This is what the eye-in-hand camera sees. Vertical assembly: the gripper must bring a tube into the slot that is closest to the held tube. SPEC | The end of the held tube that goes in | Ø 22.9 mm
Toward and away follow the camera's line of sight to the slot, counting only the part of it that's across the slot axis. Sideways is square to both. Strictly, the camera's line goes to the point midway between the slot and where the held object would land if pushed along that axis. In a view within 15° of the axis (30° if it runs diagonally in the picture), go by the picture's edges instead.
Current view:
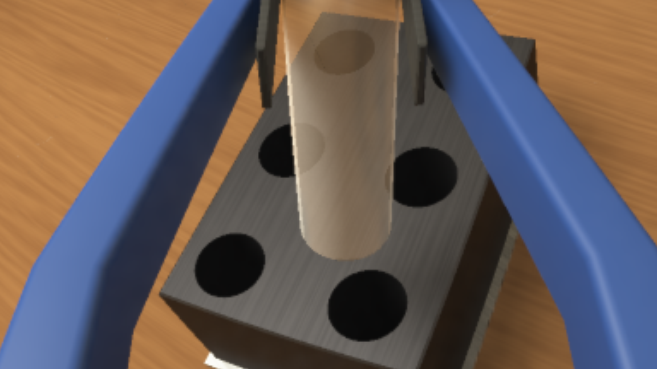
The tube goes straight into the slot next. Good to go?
No. Swing the tube's top 13° left, pivoting on its tip. Shift the tube 3.3 mm left and 3.8 mm closer to the camera. Then push it straight in.
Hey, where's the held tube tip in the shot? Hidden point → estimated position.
(345, 226)
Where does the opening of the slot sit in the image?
(367, 305)
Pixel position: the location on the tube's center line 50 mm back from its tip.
(342, 80)
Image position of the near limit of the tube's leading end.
(359, 257)
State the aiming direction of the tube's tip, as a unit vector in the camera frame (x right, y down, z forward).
[-0.01, 0.80, 0.60]
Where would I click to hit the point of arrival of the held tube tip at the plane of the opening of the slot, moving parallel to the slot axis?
(373, 290)
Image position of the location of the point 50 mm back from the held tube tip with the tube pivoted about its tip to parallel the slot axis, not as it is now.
(293, 100)
